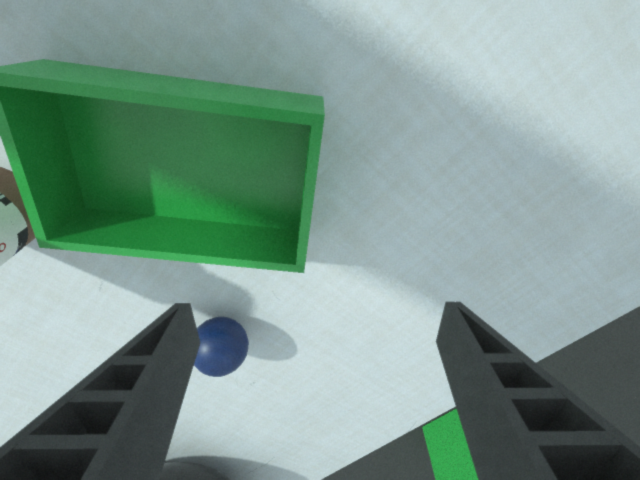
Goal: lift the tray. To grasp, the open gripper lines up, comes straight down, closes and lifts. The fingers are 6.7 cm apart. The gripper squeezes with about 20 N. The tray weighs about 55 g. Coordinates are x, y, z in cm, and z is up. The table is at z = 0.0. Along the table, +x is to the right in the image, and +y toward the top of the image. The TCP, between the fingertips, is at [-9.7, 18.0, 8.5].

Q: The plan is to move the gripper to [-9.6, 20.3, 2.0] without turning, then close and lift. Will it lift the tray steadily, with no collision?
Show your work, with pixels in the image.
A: Open fingertips: [236, 160] and [407, 160]
Their height above the table: 2.0 cm
Way in: clear.
The fingers overlap it by 1.1 cm from their tips.
Width at the pads: 0.5 cm
Once gripped, the pads press on it head-on.
Weight: about 55 g
Center of mass: [184, 168], 5.5 cm horizontally from the middle of where it's gripped
The pads can hold that.
Answer: Yes

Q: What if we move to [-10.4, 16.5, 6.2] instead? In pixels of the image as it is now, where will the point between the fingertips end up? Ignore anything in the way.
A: [299, 305]

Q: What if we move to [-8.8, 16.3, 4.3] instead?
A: [341, 276]

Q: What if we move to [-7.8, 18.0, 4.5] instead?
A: [370, 243]

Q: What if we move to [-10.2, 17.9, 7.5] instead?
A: [304, 300]

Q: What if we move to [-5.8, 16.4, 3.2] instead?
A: [411, 258]

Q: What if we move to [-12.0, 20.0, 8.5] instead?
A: [224, 262]
